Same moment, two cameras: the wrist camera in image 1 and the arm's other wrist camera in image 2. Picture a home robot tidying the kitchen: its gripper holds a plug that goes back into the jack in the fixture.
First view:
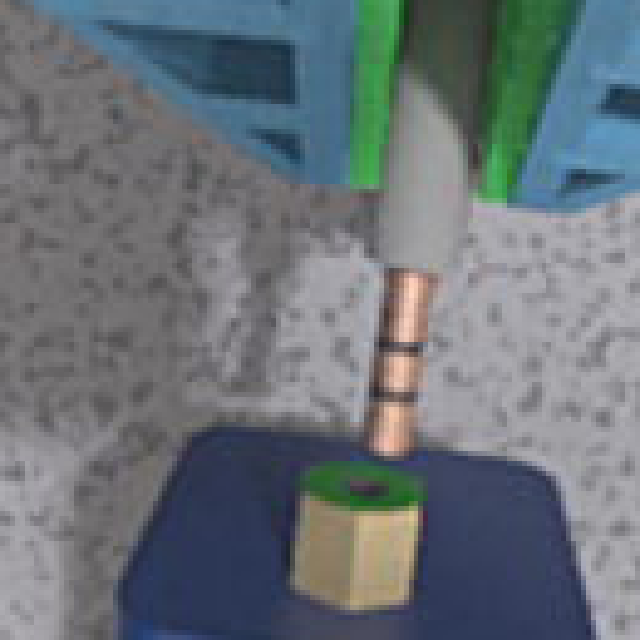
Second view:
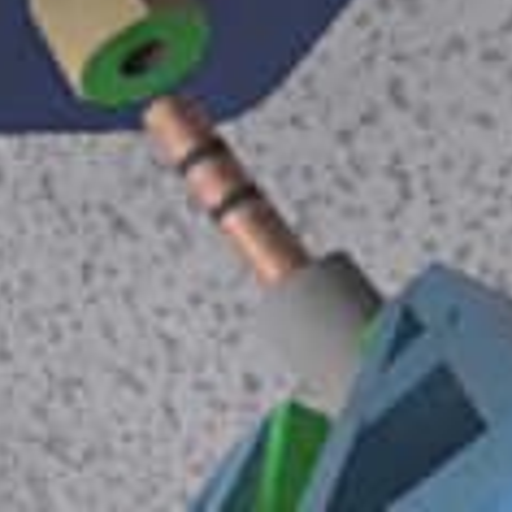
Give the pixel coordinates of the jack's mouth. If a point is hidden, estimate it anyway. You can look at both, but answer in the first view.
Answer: (362, 487)

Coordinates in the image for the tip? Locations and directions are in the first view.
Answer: (383, 452)

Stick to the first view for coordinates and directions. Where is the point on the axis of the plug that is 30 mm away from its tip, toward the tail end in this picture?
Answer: (447, 33)

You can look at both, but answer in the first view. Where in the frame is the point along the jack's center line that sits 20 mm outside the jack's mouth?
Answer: (395, 215)

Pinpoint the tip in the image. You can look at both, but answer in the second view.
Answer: (163, 102)

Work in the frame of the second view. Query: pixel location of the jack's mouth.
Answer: (144, 58)

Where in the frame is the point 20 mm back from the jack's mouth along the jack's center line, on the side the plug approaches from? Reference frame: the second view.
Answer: (332, 319)

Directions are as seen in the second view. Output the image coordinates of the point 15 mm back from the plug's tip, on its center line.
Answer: (308, 297)

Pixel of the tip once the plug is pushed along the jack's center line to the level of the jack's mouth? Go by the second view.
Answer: (142, 70)

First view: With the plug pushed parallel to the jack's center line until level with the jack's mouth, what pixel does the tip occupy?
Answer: (379, 486)

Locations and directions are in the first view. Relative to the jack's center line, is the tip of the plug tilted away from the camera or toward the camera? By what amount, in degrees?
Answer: Toward, 3°

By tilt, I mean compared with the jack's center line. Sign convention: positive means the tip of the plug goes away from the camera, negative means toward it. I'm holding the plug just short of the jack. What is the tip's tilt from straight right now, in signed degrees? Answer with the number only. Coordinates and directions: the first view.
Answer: -3
